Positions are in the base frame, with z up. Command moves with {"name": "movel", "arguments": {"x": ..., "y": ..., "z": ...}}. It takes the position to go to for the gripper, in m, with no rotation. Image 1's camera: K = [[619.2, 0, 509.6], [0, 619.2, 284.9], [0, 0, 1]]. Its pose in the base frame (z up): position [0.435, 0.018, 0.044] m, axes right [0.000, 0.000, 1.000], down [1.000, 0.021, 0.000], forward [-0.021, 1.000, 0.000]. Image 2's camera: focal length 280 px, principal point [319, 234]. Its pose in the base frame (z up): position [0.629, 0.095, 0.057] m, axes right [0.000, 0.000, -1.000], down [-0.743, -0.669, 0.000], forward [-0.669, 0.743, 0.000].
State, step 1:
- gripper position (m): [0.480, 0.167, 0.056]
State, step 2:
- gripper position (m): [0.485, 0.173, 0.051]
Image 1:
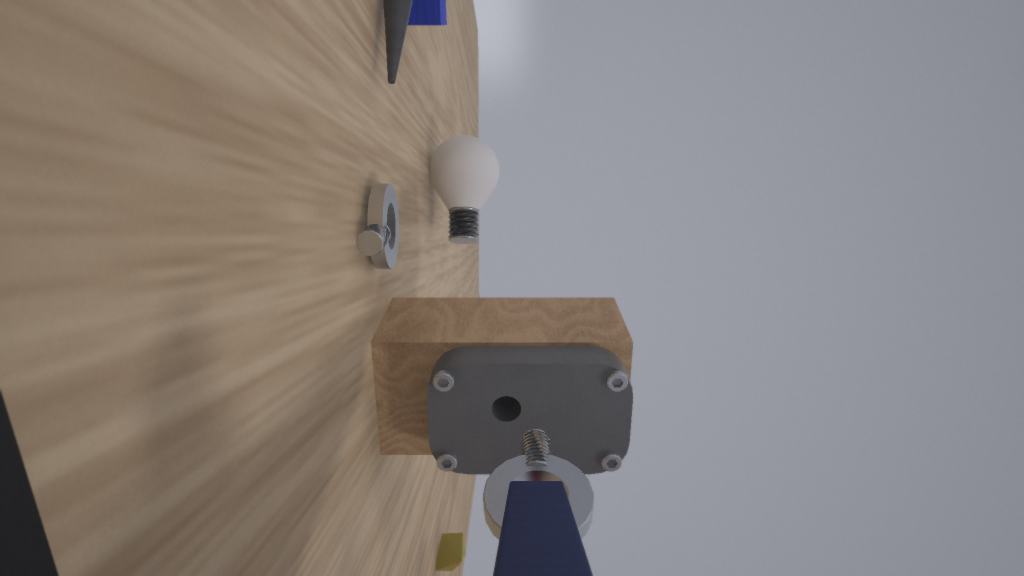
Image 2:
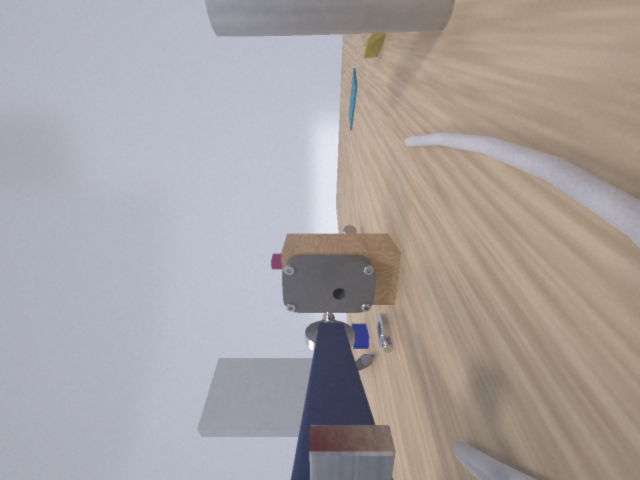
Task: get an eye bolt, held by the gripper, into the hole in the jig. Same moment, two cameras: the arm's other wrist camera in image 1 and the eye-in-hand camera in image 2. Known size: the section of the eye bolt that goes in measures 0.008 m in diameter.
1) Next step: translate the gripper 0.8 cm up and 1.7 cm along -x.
{"name": "movel", "arguments": {"x": 0.468, "y": 0.173, "z": 0.059}}
